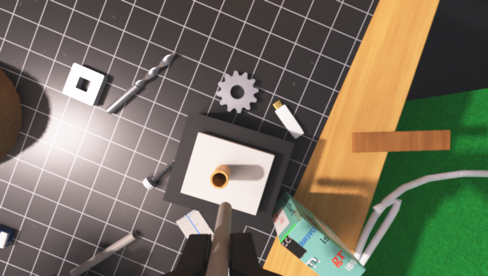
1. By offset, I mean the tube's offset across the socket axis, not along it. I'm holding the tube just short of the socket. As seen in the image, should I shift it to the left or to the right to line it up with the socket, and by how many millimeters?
To the left, 10 mm
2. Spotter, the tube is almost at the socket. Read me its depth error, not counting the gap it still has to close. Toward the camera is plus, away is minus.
-15 mm
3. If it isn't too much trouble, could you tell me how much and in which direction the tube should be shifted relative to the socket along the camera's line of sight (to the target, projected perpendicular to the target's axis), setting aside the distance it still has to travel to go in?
15 mm toward the camera
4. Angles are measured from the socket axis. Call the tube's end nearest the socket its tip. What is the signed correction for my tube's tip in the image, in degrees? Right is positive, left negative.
2°
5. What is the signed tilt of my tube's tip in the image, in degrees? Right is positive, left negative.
-2°
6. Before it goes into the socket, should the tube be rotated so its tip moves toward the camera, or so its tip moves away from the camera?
It should be rotated so its tip moves away from the camera.
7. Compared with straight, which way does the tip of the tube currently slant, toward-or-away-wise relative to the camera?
Toward the camera
